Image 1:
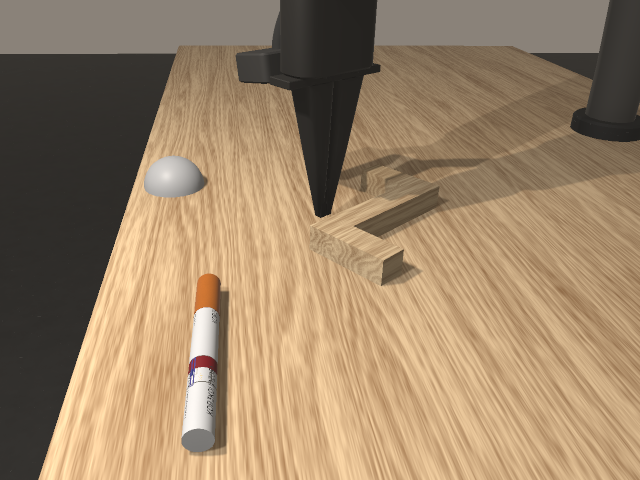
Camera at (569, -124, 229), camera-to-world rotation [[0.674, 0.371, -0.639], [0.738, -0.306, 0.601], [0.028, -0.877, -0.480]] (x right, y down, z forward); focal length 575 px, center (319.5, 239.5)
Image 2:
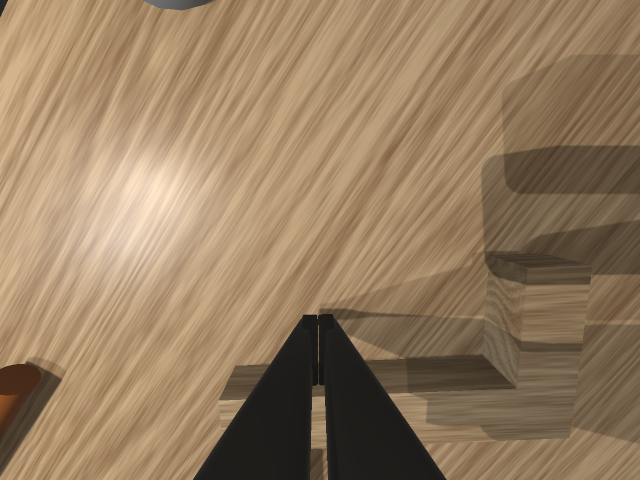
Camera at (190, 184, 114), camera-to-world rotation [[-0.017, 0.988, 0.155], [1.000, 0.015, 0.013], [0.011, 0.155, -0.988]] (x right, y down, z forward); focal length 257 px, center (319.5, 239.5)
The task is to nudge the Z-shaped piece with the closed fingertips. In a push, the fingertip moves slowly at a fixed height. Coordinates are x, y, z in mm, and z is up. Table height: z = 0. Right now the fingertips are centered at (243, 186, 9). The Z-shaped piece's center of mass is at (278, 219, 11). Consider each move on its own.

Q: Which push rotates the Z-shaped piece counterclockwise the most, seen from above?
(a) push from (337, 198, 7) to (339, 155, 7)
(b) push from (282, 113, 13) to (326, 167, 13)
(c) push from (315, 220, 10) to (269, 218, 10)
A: (b)

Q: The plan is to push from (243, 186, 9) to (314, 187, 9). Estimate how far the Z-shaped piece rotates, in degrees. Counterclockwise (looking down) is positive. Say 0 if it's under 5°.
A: 31

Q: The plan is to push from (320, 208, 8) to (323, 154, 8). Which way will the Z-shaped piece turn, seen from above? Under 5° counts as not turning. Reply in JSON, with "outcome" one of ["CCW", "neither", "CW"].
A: {"outcome": "CW"}

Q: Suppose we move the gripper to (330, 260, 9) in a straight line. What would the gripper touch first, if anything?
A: The Z-shaped piece

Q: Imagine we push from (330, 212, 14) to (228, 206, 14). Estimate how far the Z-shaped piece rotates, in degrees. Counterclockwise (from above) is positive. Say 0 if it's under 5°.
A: -24

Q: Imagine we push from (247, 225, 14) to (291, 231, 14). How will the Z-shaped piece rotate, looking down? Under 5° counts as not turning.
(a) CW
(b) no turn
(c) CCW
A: a

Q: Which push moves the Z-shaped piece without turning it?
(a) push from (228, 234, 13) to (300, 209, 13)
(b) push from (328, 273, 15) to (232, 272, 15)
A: (a)

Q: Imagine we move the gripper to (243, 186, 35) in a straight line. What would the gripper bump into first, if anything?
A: Nothing

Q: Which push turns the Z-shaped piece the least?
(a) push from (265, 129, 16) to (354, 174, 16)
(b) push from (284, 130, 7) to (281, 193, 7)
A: (b)

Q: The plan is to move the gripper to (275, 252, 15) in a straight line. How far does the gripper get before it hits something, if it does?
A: About 43 mm

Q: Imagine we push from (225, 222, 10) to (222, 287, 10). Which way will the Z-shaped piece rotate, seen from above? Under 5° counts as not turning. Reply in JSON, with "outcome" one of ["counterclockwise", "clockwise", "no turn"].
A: {"outcome": "clockwise"}

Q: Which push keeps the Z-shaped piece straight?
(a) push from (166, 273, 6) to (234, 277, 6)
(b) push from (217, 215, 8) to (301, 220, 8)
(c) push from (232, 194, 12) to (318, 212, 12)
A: (b)

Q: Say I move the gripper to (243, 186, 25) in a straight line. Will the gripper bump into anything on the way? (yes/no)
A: no
